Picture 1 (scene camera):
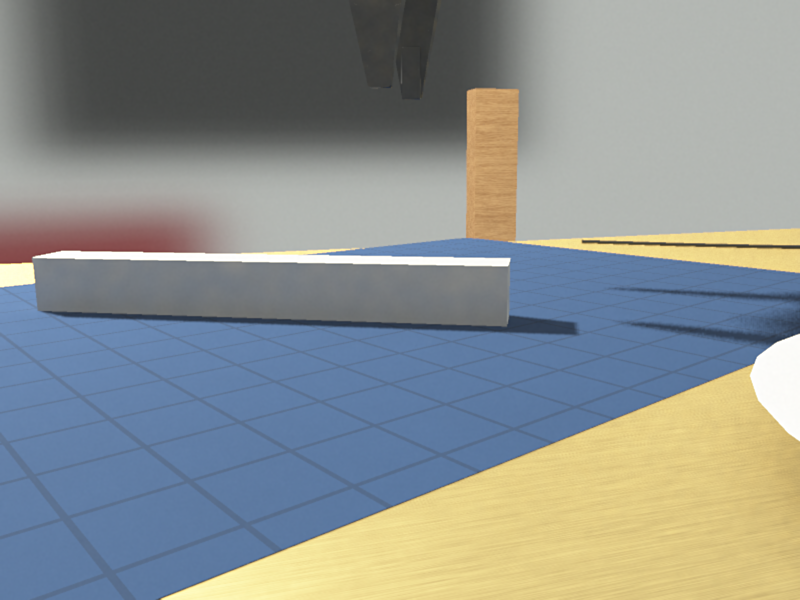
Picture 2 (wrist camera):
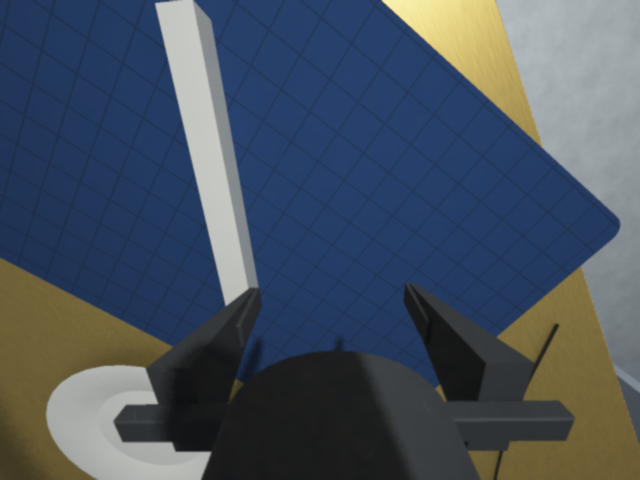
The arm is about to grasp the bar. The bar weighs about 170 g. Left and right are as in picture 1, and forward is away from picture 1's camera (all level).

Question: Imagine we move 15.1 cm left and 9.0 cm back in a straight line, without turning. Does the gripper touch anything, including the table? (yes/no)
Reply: no
